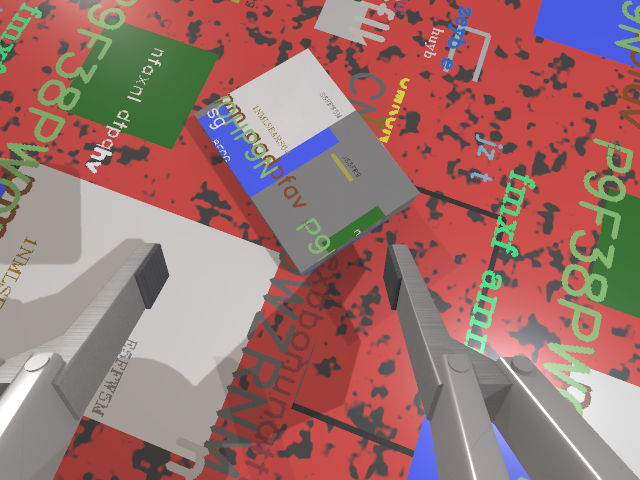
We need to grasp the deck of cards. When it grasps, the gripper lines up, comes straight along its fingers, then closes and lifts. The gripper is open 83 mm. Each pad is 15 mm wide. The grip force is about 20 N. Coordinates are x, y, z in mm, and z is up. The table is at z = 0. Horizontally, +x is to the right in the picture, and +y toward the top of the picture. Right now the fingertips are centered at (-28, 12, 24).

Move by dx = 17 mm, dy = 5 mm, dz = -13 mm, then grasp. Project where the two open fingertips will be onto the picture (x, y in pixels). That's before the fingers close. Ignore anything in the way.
(221, 253) and (419, 255)

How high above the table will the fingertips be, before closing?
11 mm

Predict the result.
It slips out as the fingers close.
